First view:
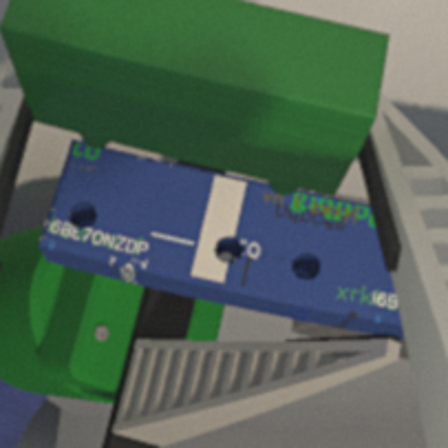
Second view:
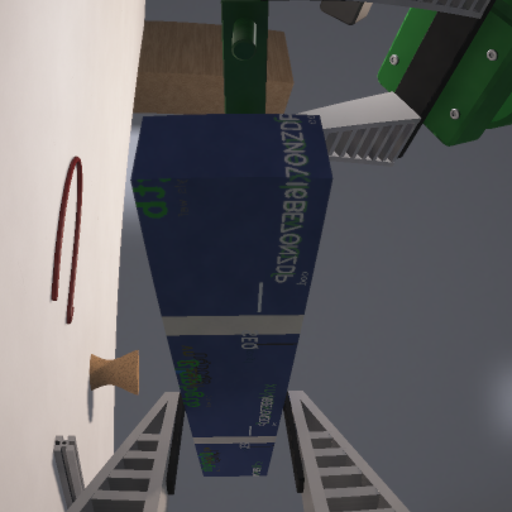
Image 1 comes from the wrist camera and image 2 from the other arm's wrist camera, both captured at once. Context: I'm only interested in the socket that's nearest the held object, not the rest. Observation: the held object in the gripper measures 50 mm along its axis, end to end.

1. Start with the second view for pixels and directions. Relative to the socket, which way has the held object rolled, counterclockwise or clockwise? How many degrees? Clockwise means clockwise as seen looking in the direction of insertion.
Clockwise, 1°
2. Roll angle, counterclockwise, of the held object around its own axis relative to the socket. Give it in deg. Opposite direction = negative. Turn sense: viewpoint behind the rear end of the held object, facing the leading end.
-1
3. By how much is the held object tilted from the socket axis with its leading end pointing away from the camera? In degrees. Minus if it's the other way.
-1
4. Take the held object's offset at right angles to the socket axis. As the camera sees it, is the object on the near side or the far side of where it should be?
the far side
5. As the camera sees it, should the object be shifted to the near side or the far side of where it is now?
the near side
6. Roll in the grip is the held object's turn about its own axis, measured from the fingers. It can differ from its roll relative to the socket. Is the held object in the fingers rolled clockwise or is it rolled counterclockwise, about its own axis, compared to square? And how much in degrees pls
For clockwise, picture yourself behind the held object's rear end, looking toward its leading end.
Clockwise, 14°
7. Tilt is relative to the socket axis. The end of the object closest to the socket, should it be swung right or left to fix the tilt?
It should be swung right.
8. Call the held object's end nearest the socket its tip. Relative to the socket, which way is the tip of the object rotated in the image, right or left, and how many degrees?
Left, 2 degrees
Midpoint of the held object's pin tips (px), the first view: (190, 157)
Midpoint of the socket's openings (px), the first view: (155, 232)
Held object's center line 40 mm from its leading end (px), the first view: (193, 62)
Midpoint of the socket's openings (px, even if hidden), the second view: (255, 216)
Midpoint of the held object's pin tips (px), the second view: (244, 106)
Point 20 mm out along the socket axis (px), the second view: (252, 152)
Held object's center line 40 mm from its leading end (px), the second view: (246, 43)
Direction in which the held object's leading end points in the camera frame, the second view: [-0.01, 0.86, -0.51]
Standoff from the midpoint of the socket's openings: 49.9 mm
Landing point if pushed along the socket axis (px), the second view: (248, 241)
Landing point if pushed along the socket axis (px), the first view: (188, 235)
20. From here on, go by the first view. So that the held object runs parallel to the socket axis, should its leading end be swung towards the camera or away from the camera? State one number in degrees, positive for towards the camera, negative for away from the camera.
2
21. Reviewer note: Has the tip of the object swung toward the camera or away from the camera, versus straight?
The tip has swung 2° away from the camera.
